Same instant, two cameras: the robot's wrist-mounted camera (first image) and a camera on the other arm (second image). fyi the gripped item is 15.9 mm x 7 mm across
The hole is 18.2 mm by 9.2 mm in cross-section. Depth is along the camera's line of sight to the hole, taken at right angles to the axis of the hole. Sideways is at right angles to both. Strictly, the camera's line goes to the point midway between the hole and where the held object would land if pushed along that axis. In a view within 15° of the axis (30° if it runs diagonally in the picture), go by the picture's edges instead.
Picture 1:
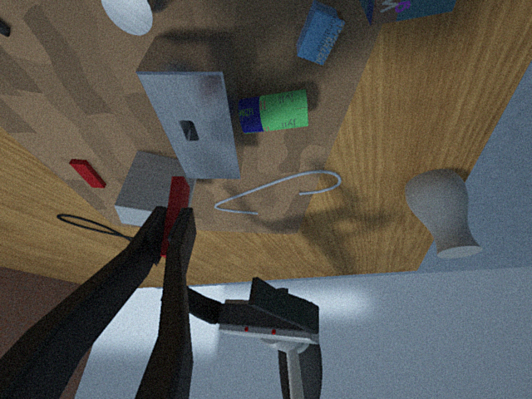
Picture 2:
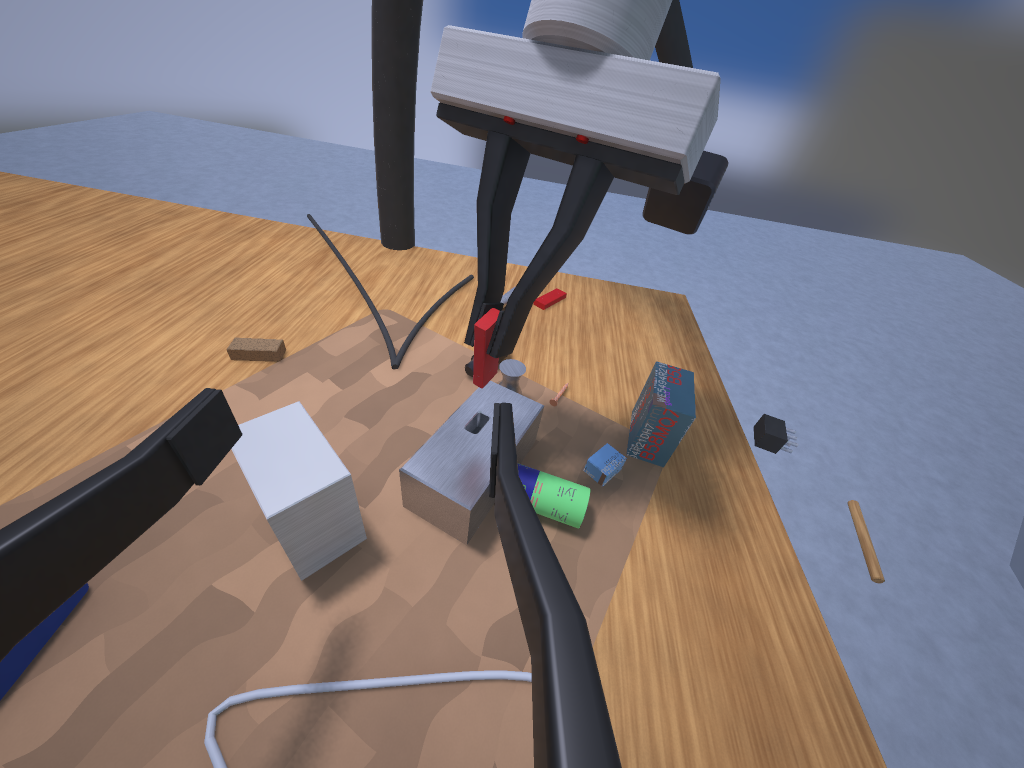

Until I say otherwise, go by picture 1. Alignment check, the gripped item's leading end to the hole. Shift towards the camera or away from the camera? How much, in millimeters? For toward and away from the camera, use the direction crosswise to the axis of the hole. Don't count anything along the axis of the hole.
0.2 mm towards
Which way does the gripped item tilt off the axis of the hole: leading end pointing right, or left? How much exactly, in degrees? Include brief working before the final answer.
Leading end at (181, 182)
20 mm back along its center line: (177, 213)
If it were straight, that would be at (173, 211)
The difference has a component of 4.3 px right
At about 1.88 px/mm, that's 4.3 / 1.88 = 2.3 mm
Its rear end leans asin(2.3 / 20) = 7° that way, so its leading end points left
Final answer: 7° left
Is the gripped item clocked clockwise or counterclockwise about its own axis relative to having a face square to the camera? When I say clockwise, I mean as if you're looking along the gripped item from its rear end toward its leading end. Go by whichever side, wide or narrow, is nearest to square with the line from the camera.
Counterclockwise
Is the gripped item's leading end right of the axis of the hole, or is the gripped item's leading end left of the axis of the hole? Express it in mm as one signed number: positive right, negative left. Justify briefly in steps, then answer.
Leading end at (181, 182), hole at (189, 131)
Gap along the axis ≈ 41.8 mm
Pushed straight in, it lands at (194, 133)
Its miss has a component of 5.3 px right
Scale that way ≈ 1.54 px/mm
Offset = 5.3 / 1.54 = 3.4 mm
Final answer: 3.4
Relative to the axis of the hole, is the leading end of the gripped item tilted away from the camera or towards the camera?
Towards
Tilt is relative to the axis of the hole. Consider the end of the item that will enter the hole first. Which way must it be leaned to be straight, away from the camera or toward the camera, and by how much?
Away from the camera, 7°
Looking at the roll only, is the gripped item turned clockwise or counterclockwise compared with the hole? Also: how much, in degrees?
4° clockwise
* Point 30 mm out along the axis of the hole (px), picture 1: (179, 165)
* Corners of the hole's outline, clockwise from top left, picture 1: (178, 121), (192, 121), (199, 141), (186, 141)
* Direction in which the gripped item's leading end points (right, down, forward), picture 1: [-0.02, -0.92, 0.39]
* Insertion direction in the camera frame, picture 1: [0.03, -0.85, 0.53]
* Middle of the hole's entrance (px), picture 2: (477, 422)
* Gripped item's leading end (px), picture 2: (485, 377)
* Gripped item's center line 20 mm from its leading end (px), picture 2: (487, 353)
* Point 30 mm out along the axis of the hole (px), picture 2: (481, 388)
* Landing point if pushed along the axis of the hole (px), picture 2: (480, 426)
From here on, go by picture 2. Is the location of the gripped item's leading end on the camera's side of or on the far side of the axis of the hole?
Camera's side
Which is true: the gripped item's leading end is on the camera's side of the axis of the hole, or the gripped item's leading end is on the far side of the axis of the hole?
Camera's side
